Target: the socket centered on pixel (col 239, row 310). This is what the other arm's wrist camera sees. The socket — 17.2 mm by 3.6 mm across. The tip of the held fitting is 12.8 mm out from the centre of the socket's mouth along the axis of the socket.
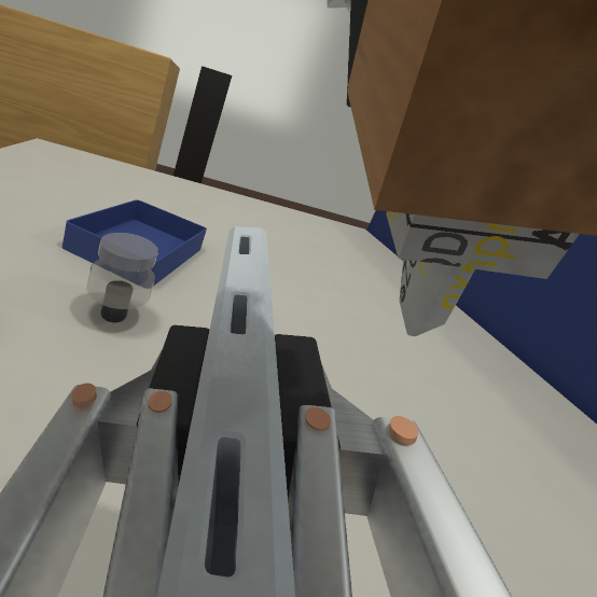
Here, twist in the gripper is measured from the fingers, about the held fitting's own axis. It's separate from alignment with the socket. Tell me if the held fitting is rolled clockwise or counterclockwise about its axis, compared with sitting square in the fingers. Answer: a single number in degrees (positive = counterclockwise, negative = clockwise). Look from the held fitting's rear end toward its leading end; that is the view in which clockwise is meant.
-12

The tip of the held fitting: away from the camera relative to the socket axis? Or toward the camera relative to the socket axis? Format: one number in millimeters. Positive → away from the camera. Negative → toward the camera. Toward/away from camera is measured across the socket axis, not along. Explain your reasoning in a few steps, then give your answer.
Leading end at [407, 317], socket at [239, 310]
Gap along the axis ≈ 12.8 mm
Pushed straight in, it lands at [394, 374]
Its miss has a component of 30.2 px toward the camera
Scale that way ≈ 2.75 px/mm
Offset = 30.2 / 2.75 = 11.0 mm
Answer: -11.0

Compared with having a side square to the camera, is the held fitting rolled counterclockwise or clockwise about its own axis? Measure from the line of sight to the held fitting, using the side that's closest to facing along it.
counterclockwise

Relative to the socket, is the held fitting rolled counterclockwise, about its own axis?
no

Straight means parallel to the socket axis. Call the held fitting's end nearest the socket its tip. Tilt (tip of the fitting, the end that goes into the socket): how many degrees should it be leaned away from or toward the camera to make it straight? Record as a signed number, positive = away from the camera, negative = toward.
-16°

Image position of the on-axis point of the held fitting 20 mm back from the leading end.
[447, 228]

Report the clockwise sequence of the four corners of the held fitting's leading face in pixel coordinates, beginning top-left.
[398, 299], [407, 301], [416, 336], [407, 335]

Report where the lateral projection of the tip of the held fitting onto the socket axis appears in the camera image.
[241, 263]
